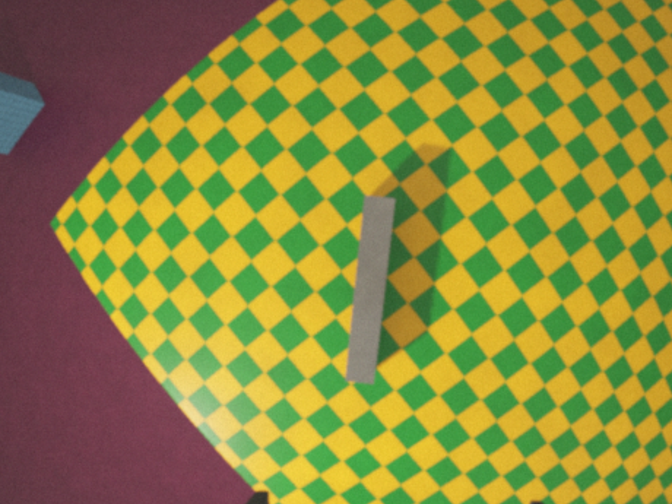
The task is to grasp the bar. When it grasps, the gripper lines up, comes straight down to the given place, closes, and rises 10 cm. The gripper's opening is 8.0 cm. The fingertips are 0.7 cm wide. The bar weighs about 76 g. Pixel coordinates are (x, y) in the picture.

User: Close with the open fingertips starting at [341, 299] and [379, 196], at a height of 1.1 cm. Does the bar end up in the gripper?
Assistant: No.
